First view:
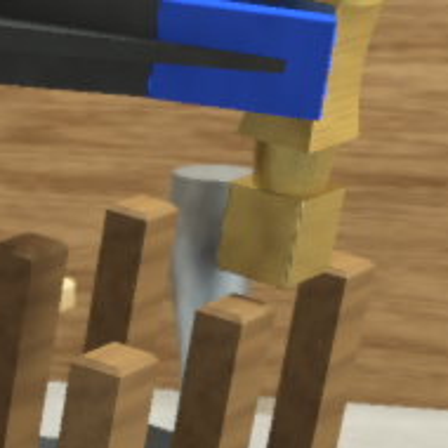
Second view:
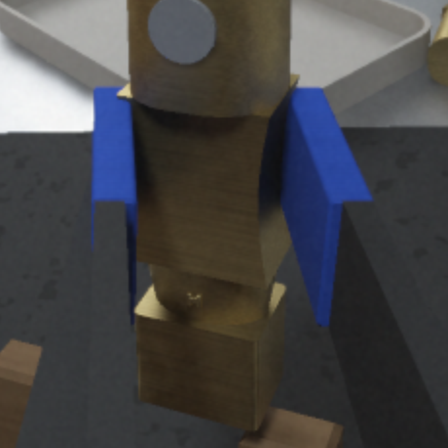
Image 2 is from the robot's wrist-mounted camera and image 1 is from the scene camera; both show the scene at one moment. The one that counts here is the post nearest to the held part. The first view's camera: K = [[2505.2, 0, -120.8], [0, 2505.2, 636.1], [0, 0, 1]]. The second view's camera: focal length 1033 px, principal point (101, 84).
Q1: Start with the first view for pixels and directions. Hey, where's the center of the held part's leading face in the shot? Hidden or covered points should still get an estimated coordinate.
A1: (271, 269)

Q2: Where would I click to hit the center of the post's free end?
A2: (236, 303)

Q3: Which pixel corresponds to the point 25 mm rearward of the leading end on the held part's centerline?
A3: (293, 159)

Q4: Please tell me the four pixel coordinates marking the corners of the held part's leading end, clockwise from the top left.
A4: (212, 267), (259, 250), (330, 270), (285, 289)

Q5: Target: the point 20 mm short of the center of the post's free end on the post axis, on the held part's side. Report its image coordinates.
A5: (253, 214)

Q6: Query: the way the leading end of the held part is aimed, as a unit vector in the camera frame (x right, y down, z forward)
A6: [-0.12, 0.90, 0.42]

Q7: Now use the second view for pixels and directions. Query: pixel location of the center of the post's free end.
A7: (291, 428)

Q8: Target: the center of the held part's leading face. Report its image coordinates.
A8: (211, 386)

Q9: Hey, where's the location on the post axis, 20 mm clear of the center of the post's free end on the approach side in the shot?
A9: (294, 338)

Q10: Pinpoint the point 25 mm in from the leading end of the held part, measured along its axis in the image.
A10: (210, 272)

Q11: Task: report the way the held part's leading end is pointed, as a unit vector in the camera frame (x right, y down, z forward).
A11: [0.05, 0.92, 0.39]

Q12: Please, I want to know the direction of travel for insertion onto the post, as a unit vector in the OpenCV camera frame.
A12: [0.05, 0.92, 0.39]

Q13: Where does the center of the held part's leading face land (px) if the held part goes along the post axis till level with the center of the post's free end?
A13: (211, 407)

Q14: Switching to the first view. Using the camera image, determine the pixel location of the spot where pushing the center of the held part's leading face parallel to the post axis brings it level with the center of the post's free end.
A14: (267, 290)

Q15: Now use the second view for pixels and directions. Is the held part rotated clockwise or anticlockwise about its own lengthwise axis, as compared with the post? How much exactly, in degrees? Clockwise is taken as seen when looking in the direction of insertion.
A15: 0.2° clockwise

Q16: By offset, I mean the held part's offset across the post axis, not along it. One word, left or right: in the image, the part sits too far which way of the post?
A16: left

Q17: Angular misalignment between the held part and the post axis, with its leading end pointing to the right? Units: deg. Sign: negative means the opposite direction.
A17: 0.0

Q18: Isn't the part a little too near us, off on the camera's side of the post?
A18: No

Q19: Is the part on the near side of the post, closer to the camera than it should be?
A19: No

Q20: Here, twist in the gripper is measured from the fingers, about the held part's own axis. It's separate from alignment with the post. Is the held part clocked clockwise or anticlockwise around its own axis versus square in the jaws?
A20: clockwise
